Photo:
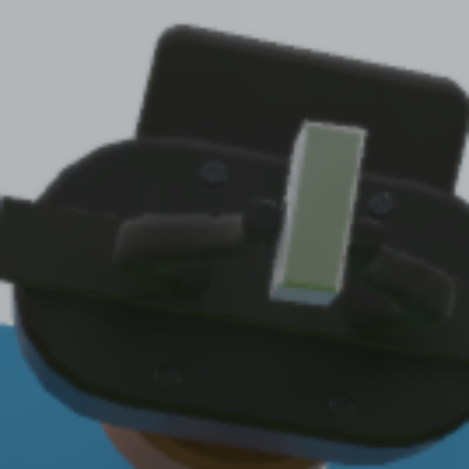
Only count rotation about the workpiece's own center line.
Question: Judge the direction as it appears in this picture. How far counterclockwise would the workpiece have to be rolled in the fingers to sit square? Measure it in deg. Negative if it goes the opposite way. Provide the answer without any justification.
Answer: -3
